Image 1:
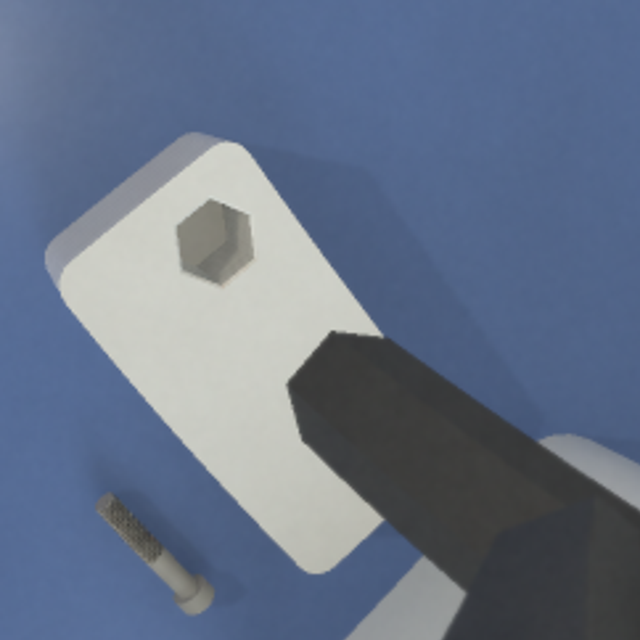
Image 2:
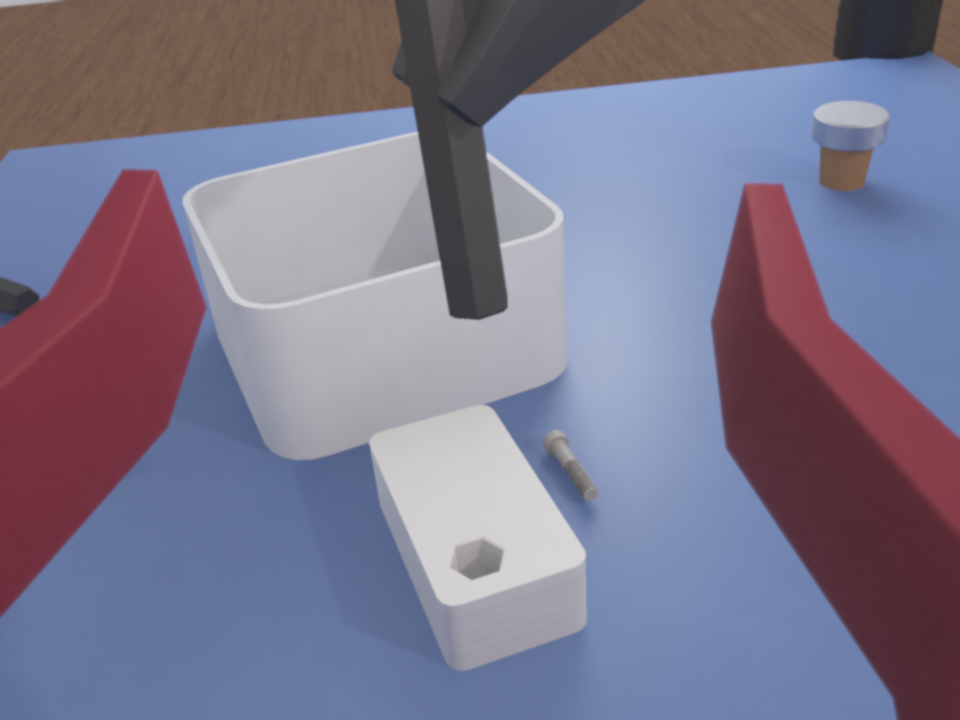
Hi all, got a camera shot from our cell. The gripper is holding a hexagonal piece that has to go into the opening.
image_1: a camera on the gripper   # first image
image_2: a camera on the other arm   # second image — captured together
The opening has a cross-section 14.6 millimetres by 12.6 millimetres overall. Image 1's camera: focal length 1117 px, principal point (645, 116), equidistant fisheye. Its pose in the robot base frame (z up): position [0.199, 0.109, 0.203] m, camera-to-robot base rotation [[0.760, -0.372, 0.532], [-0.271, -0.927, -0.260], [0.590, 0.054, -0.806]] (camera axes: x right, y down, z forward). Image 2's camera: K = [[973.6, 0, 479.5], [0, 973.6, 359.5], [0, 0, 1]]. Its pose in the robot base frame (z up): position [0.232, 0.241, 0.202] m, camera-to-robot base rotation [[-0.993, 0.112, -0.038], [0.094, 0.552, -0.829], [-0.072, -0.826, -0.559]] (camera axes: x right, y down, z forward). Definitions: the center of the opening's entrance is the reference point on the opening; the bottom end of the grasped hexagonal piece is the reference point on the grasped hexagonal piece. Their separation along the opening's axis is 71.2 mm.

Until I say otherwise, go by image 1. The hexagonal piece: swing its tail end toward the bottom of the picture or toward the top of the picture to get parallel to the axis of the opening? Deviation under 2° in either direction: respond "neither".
up

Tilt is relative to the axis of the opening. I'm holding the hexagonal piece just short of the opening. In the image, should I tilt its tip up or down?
Down

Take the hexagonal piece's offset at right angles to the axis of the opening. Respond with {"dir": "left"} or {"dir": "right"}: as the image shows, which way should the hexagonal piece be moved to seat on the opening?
{"dir": "right"}

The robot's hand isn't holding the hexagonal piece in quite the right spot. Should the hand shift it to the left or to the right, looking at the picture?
It should shift it to the right.

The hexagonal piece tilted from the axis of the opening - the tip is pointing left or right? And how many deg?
left, 7°

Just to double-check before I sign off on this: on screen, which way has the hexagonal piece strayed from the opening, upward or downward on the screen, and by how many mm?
Downward, 3.5 mm

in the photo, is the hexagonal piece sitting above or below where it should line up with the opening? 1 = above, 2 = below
2

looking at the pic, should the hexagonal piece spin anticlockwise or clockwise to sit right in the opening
clockwise

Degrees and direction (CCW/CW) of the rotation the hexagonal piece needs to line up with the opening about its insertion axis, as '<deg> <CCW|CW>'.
9 CW

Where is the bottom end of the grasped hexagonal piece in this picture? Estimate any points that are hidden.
(340, 384)

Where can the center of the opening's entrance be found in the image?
(216, 242)

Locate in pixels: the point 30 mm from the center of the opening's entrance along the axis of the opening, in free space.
(269, 276)

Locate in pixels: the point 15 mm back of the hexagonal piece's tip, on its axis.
(415, 447)

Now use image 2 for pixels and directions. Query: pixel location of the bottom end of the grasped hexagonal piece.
(479, 310)

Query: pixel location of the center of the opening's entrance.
(476, 557)

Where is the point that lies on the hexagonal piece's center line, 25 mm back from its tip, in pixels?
(461, 195)

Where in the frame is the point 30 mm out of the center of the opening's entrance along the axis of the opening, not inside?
(467, 466)

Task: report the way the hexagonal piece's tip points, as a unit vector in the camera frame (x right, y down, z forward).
[0.15, 0.91, 0.38]

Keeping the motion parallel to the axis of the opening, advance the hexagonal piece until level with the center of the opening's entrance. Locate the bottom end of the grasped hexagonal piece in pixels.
(499, 550)

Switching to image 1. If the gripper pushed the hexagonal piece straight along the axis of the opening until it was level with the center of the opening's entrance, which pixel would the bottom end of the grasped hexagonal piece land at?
(187, 266)

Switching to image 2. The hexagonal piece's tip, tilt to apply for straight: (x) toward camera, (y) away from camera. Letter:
y

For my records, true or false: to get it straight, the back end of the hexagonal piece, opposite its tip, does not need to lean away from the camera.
True
